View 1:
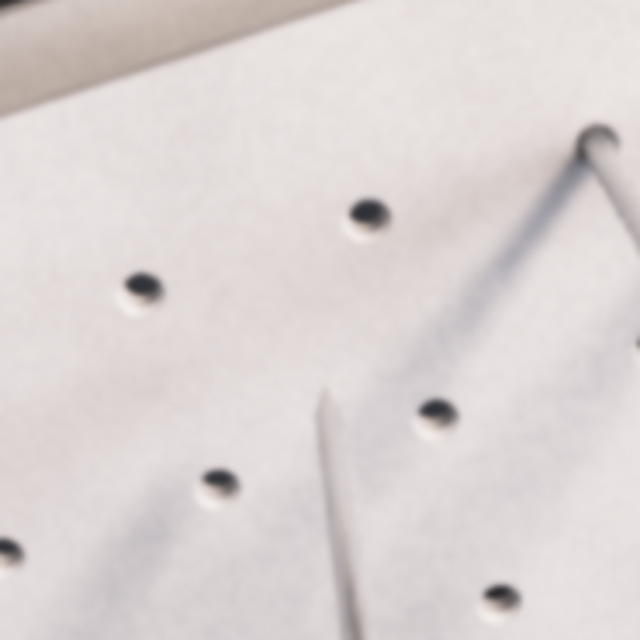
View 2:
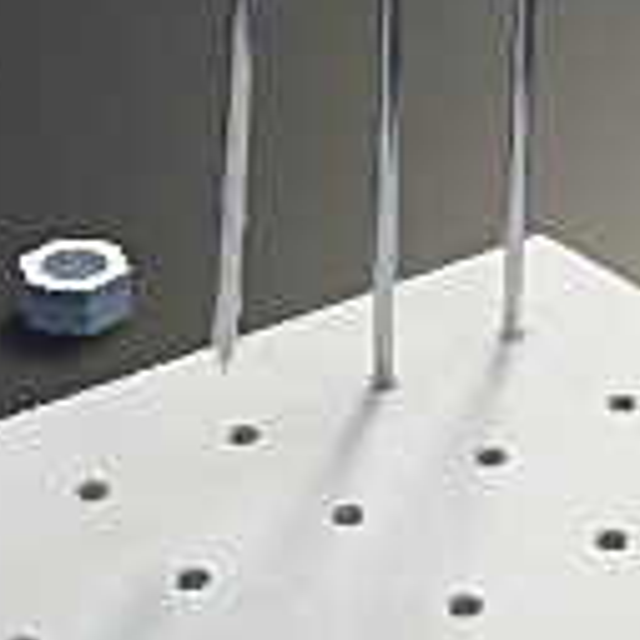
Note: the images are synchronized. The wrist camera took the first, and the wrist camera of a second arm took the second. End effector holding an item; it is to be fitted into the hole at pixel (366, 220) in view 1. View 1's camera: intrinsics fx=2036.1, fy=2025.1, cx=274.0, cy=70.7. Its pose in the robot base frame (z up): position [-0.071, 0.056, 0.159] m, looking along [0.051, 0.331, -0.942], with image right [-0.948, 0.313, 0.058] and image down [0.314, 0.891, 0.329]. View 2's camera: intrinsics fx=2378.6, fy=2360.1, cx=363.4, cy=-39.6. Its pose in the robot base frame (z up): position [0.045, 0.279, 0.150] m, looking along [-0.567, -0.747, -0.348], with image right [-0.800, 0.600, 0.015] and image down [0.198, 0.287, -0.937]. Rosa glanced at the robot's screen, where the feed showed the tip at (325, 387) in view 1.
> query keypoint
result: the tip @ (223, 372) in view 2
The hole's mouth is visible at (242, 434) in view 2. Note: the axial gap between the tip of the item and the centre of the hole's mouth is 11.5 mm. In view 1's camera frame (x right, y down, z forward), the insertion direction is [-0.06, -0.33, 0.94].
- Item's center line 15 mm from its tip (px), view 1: (346, 542)
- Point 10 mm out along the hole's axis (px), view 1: (382, 280)
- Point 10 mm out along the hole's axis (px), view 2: (242, 343)
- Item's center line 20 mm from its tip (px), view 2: (233, 194)
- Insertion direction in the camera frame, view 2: [-0.02, 0.94, 0.35]
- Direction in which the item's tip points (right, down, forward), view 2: [-0.07, 0.87, 0.49]
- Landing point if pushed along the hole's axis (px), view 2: (223, 479)
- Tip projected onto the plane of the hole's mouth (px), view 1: (312, 311)

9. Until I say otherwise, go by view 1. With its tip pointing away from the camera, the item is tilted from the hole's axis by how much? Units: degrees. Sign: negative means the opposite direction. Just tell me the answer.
-10

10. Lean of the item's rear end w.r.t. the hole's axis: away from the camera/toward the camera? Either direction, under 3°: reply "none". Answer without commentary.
Away

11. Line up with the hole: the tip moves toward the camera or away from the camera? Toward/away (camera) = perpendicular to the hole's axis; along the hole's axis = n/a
Toward

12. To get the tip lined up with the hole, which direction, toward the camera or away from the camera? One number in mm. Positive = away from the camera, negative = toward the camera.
-6.2

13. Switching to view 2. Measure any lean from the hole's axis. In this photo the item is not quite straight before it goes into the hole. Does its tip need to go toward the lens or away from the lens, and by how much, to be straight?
Toward the lens, 9°
